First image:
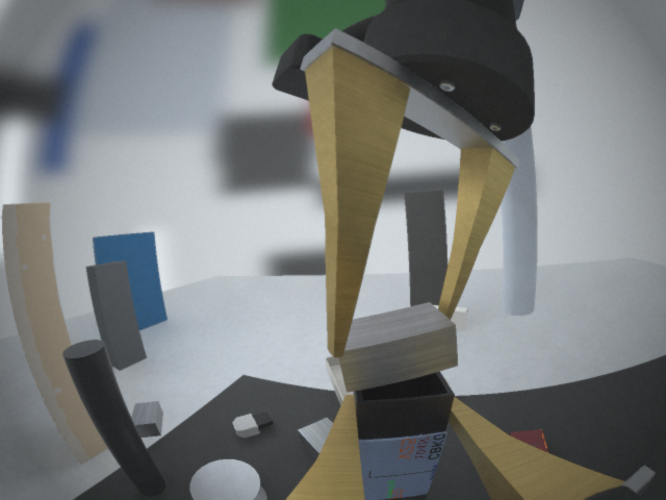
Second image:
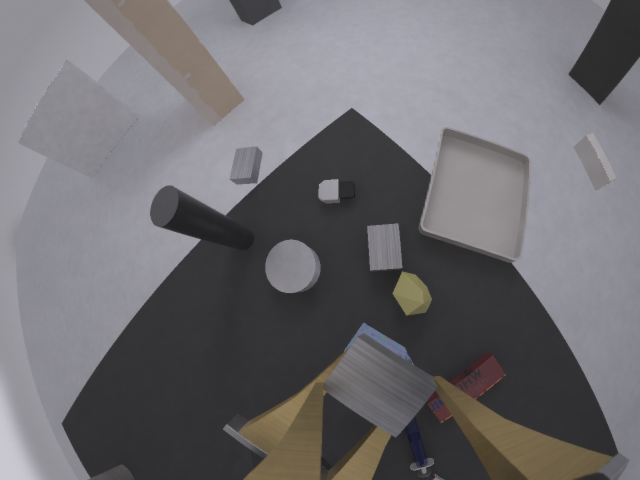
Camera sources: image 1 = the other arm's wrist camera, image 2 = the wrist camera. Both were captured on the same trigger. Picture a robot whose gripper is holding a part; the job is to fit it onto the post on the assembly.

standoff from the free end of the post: 7 mm
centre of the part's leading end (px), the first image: (396, 362)
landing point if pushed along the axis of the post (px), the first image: (395, 375)
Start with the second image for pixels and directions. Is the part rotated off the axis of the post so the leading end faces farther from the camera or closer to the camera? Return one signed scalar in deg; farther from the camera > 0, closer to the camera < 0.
8
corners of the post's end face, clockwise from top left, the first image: (353, 368), (435, 363), (454, 394), (356, 403)
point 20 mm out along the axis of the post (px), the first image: (405, 340)
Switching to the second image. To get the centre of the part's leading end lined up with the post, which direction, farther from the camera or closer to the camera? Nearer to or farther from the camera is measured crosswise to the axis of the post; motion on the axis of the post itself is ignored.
farther
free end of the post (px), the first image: (401, 382)
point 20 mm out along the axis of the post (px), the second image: (379, 399)
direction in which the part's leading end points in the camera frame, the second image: [0.30, 0.26, 0.92]
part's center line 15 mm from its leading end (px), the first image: (391, 331)
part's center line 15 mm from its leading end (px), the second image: (378, 387)
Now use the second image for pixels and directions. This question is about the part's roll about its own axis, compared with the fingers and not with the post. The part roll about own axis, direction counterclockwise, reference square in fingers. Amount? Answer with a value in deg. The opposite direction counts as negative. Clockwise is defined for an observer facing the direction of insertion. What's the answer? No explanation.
-33
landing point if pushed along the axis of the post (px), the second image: (381, 374)
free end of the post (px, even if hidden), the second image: (377, 383)
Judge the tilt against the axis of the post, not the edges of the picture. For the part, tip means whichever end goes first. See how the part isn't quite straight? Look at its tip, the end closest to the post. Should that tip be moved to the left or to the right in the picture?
Left
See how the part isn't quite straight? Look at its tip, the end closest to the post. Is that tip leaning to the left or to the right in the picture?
Right
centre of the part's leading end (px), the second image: (381, 379)
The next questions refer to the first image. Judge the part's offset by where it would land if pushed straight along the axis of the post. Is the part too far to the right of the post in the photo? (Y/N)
N
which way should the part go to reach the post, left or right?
right
